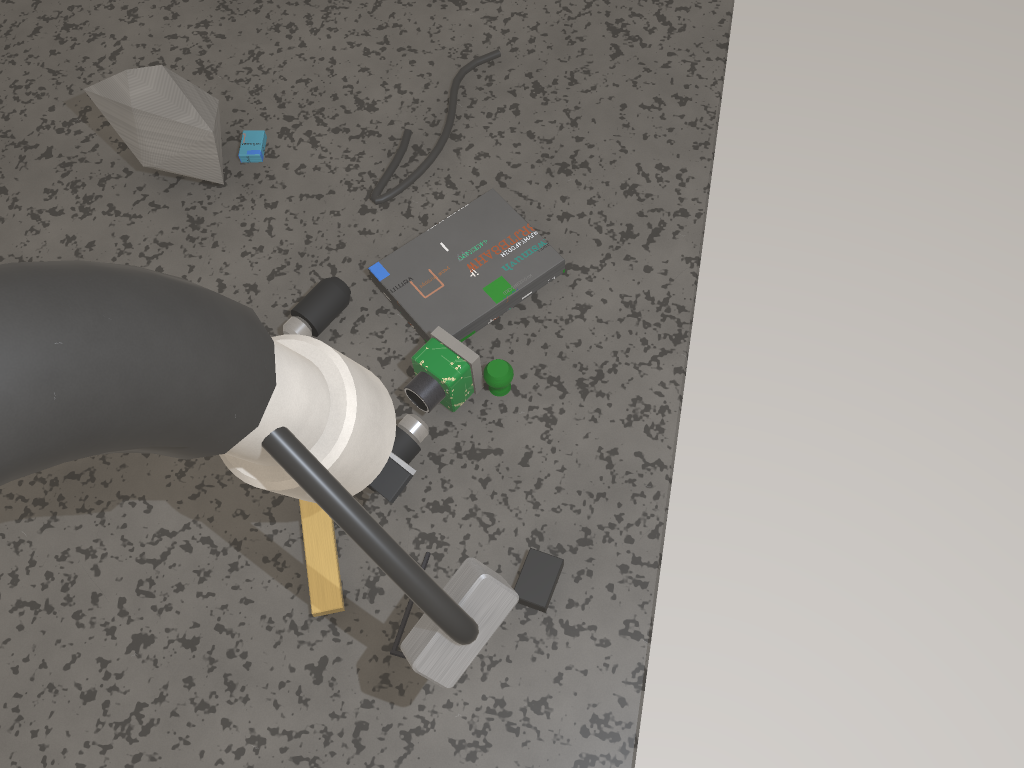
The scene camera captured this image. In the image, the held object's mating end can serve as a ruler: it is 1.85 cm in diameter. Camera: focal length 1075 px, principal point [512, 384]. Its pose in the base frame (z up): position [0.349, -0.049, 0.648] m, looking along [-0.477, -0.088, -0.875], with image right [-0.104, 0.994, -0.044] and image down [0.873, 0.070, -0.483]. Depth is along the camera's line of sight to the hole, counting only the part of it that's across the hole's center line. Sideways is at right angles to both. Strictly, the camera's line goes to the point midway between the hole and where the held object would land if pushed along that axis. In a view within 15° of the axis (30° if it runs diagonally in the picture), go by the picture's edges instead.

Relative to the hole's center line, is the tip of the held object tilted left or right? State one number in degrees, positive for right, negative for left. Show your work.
Tip at [420, 420]
20 mm back along its center line: [399, 444]
If it were straight, that would be at [398, 442]
The difference has a component of 1.7 px right
At about 1.59 px/mm, that's 1.7 / 1.59 = 1.1 mm
Its back end leans asin(1.1 / 20) = 3° that way, so its tip points left
Answer: -3

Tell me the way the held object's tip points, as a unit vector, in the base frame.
[-0.83, 0.55, 0.09]

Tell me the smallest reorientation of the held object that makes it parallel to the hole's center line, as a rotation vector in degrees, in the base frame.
[-3, -4, -1]

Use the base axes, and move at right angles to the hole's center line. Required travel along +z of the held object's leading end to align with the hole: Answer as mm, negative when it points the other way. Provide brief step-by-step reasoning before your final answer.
Move right ≈ -10.9 mm, along [0.52, 0.75, -0.41]
Move farther from the camera ≈ 3.0 mm, along [-0.23, -0.34, -0.91]
z: -10.9 × -0.41 + 3.0 × -0.91 = 1.7 mm
Answer: 1.7

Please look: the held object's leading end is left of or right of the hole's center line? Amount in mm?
right, 10.9 mm

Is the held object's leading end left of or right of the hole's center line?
right

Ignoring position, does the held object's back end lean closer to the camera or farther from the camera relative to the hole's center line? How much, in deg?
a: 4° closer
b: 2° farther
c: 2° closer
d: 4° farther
d

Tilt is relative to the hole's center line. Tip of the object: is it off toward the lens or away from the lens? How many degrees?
Toward the lens, 4°

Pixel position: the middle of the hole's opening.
[416, 400]

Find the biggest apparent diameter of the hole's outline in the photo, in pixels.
29 px

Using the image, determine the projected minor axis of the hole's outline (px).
8 px

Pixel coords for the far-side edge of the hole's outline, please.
[413, 403]

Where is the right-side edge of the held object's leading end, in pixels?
[428, 427]

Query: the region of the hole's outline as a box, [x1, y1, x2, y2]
[405, 389, 427, 411]

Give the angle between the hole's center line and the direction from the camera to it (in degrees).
74°

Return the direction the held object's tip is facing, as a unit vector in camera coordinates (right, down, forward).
[0.63, -0.73, 0.27]

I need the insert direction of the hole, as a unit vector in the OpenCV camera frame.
[0.65, -0.68, 0.34]

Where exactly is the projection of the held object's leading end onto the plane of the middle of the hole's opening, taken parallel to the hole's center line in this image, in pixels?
[429, 411]
